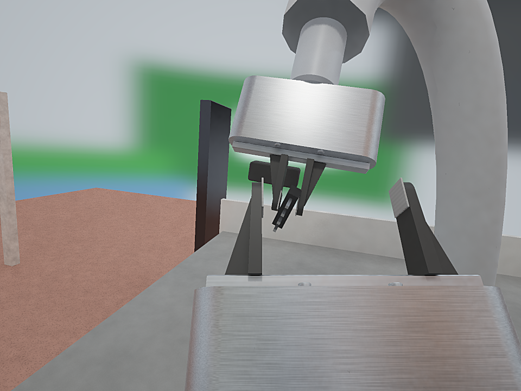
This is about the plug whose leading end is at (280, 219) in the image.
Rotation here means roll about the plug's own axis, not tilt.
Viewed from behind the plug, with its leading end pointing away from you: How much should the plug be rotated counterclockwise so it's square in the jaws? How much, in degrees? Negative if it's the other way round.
-16

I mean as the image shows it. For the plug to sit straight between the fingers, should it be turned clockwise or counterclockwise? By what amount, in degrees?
16 degrees counterclockwise

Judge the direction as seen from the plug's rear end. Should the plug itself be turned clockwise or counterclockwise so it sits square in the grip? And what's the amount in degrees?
16 degrees clockwise

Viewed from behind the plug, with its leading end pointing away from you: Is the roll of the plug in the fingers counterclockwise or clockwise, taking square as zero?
Counterclockwise
